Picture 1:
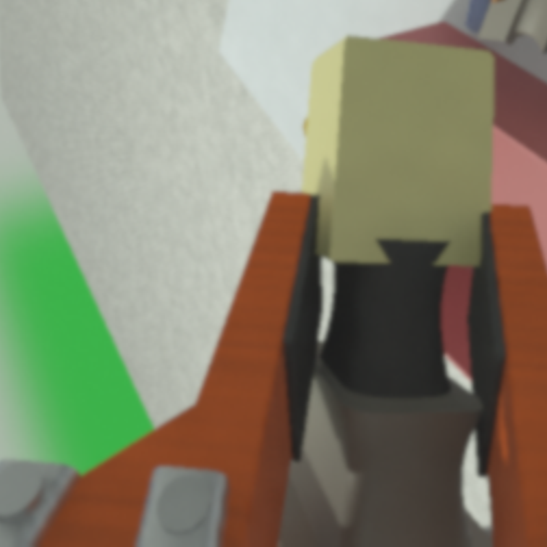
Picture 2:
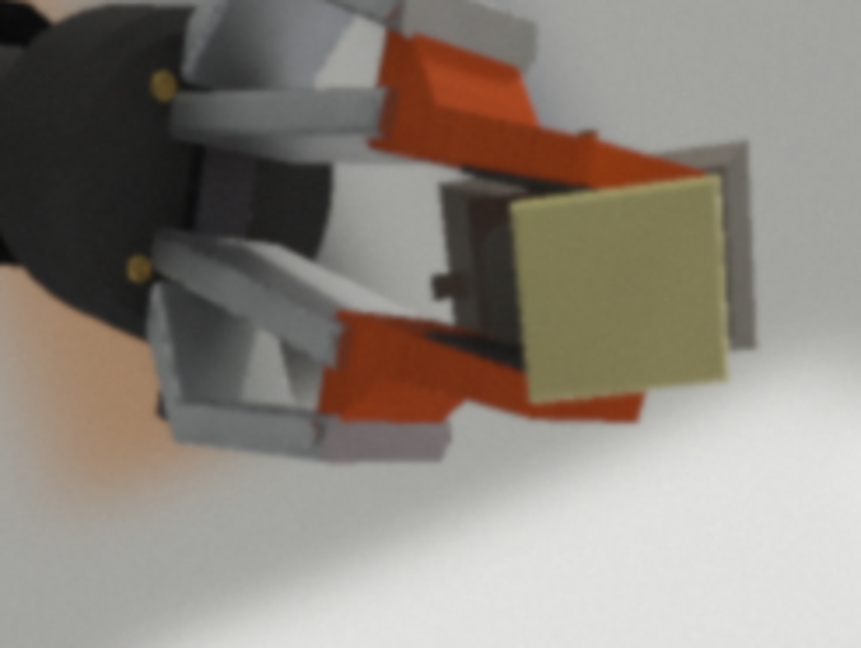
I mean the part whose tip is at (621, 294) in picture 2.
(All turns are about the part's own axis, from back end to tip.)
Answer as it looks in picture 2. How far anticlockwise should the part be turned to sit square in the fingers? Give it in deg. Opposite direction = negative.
-19
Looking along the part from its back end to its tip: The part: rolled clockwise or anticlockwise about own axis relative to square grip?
Clockwise
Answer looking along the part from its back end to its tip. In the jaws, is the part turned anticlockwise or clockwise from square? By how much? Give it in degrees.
19° clockwise
